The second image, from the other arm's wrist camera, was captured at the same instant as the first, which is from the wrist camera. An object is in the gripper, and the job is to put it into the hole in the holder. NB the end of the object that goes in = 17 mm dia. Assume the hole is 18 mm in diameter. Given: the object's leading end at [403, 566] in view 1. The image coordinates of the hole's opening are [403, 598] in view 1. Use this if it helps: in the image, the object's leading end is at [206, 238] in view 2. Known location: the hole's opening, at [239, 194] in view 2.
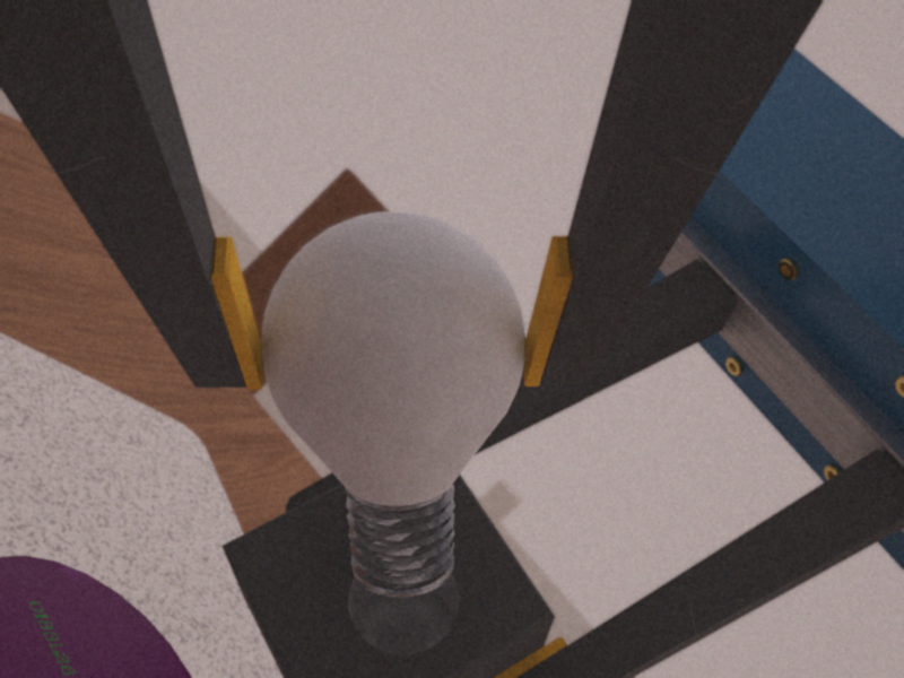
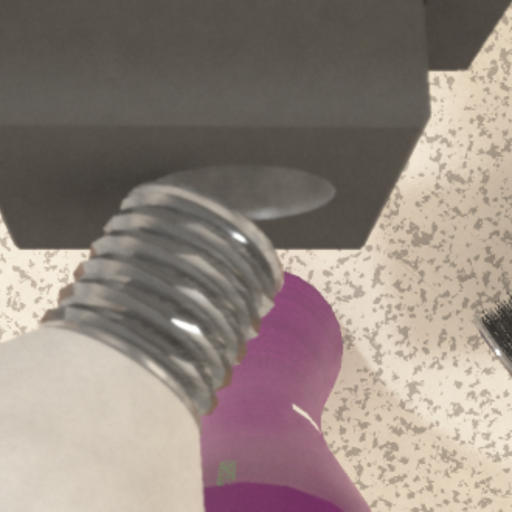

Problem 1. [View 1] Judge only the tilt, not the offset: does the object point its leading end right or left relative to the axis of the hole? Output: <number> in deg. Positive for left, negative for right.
-1
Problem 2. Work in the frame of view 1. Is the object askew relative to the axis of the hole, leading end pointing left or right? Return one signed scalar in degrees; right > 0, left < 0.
1
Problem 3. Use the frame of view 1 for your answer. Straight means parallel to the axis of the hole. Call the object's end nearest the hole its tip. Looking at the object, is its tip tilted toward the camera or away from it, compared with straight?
toward
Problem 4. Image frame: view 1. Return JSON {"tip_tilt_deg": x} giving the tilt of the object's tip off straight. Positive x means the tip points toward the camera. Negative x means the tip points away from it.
{"tip_tilt_deg": 33}
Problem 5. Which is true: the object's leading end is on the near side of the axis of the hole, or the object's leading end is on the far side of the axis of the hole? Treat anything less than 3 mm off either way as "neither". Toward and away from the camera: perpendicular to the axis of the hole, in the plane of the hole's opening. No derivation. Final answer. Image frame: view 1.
Far side
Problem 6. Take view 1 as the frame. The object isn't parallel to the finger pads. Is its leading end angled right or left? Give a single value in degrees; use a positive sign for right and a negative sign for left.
2
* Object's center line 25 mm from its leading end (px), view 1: [397, 429]
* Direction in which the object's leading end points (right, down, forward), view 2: [0.46, -0.68, 0.58]
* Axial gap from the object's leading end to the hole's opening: 4.7 mm
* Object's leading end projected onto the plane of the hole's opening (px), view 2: [206, 188]
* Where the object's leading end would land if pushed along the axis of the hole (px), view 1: [403, 577]
